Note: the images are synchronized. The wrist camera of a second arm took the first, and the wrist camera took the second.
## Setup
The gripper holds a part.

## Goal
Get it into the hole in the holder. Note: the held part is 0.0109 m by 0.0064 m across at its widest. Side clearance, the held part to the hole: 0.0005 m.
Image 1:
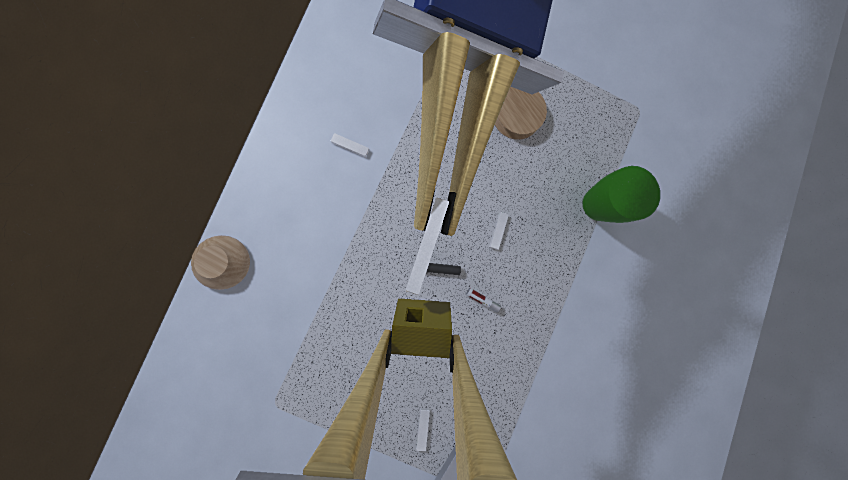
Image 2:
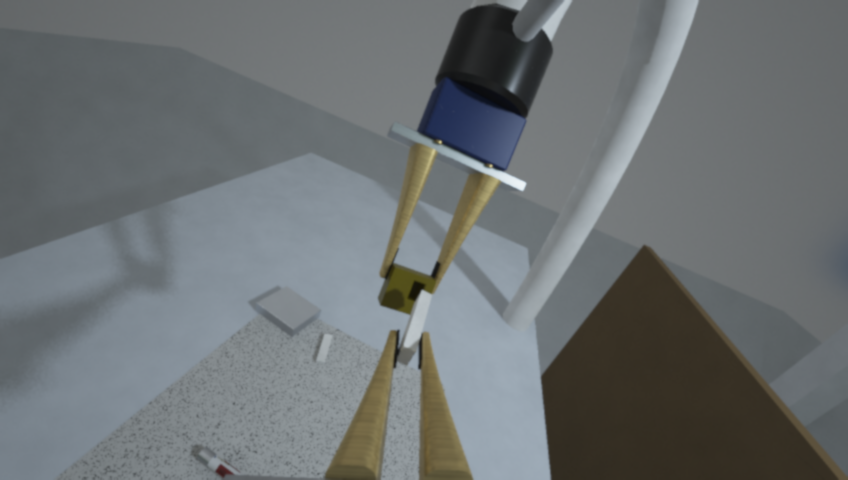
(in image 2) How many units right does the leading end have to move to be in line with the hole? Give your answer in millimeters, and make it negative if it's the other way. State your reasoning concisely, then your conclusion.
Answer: Leading end at (423, 298), hole at (416, 292)
Gap along the axis ≈ 11.7 mm
Pushed straight in, it lands at (418, 293)
Its miss has a component of 2.6 px right
Scale that way ≈ 1.62 px/mm
Offset = 2.6 / 1.62 = 1.6 mm
Answer: -1.6

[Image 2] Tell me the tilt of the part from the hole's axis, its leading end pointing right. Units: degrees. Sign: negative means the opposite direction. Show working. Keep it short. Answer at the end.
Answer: Leading end at (423, 298)
30 mm back along its center line: (412, 333)
If it were straight, that would be at (436, 316)
The difference has a component of 22.8 px left
At about 1.99 px/mm, that's 22.8 / 1.99 = 11.5 mm
Its back end leans asin(11.5 / 30) = 23° that way, so its leading end points right
Answer: 23

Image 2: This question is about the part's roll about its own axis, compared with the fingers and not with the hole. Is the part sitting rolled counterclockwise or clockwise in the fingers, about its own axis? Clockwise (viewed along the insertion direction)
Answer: Clockwise

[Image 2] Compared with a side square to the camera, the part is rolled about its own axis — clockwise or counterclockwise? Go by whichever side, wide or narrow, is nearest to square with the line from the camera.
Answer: Clockwise

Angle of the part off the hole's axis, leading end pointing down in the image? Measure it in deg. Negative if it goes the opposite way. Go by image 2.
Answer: -17

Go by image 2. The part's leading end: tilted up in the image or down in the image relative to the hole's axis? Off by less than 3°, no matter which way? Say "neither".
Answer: Up
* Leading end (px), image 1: (412, 292)
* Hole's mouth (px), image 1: (414, 314)
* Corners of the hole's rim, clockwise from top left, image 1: (408, 307), (422, 308), (421, 321), (406, 320)
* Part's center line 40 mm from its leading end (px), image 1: (438, 212)
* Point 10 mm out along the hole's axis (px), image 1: (415, 296)
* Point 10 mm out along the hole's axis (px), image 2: (419, 296)
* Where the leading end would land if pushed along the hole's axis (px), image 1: (410, 314)
